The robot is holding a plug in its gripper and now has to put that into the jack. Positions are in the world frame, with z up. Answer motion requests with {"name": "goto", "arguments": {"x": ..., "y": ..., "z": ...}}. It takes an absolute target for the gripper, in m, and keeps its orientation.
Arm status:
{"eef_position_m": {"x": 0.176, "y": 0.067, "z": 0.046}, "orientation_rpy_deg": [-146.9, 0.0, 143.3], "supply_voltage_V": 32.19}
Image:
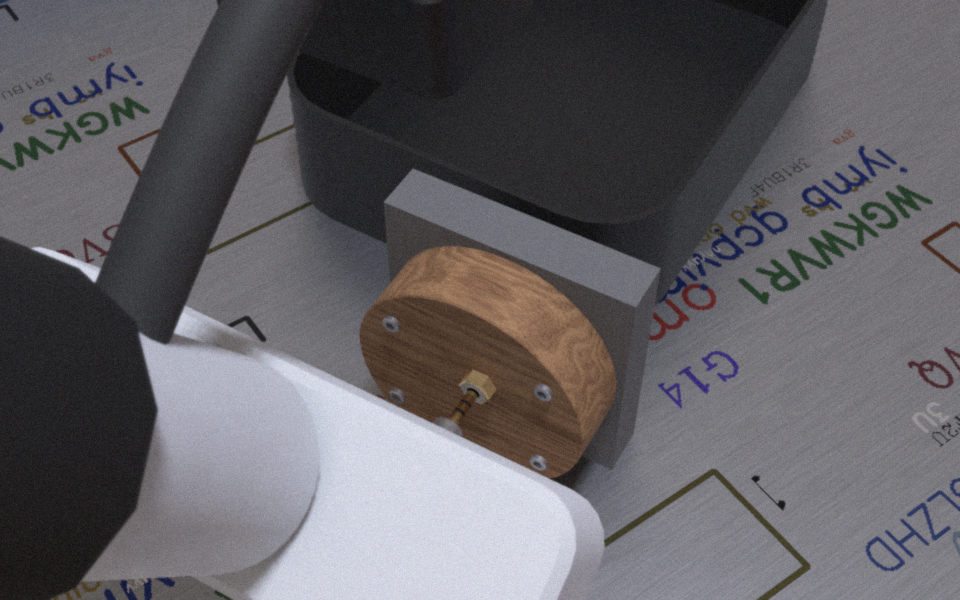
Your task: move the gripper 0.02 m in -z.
{"name": "goto", "arguments": {"x": 0.176, "y": 0.067, "z": 0.026}}
